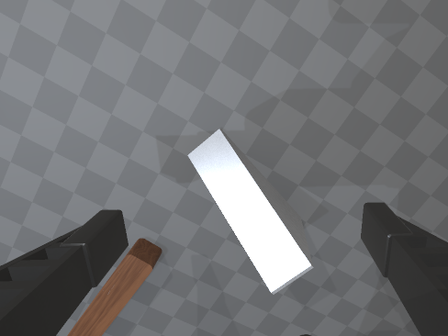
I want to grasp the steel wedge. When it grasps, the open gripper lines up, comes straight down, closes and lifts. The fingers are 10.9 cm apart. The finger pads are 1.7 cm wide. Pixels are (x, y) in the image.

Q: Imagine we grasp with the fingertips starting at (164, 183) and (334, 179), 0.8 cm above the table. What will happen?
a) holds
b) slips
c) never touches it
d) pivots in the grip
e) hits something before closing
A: a
